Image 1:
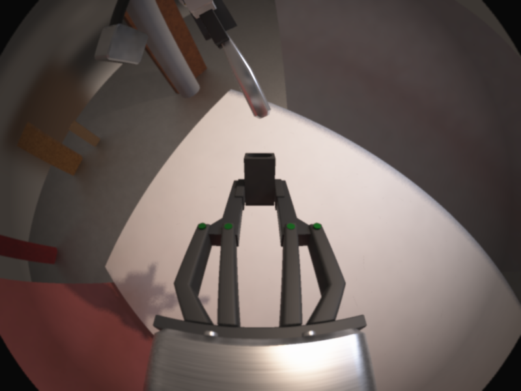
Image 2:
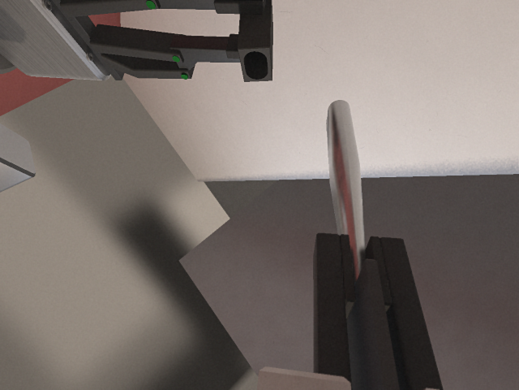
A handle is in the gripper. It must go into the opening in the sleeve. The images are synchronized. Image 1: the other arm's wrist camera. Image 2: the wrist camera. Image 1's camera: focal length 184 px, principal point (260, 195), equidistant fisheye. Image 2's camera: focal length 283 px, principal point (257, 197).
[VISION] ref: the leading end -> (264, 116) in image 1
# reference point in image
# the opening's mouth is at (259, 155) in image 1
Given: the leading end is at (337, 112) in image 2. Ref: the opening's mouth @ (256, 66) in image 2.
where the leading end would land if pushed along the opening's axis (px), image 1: (264, 144)
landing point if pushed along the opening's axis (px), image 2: (334, 68)

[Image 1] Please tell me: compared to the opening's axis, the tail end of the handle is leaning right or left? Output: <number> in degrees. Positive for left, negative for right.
25

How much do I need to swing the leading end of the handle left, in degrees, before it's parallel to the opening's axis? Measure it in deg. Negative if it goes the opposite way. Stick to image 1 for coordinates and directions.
25
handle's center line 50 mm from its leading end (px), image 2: (345, 185)

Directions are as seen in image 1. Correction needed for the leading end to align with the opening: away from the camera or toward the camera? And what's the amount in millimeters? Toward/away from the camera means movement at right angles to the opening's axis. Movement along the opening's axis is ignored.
toward, 39 mm

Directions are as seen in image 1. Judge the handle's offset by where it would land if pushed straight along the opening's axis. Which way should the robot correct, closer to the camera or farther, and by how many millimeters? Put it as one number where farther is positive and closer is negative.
-39 mm
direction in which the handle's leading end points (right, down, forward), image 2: [0.13, -0.72, 0.68]
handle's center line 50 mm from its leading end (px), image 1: (240, 67)
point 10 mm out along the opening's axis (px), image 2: (255, 82)

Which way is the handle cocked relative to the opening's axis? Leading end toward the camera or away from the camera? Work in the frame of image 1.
away

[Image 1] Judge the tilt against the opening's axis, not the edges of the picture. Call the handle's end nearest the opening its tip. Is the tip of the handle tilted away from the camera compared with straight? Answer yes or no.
yes
